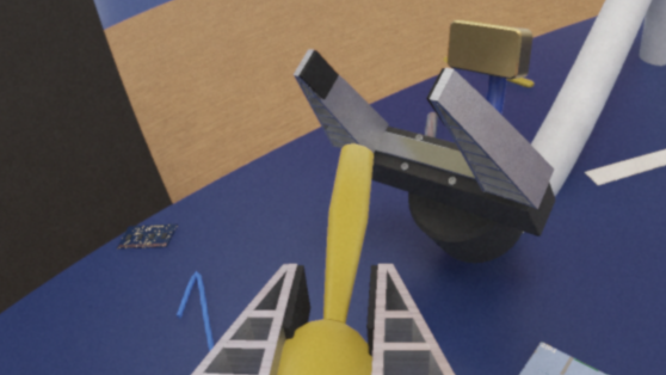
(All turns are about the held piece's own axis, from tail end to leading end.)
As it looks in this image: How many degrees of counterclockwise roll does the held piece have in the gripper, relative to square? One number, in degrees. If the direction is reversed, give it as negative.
-18
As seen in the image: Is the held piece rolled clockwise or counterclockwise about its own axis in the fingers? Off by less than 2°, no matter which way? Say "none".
Clockwise
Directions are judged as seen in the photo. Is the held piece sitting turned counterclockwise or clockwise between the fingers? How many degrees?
18° clockwise
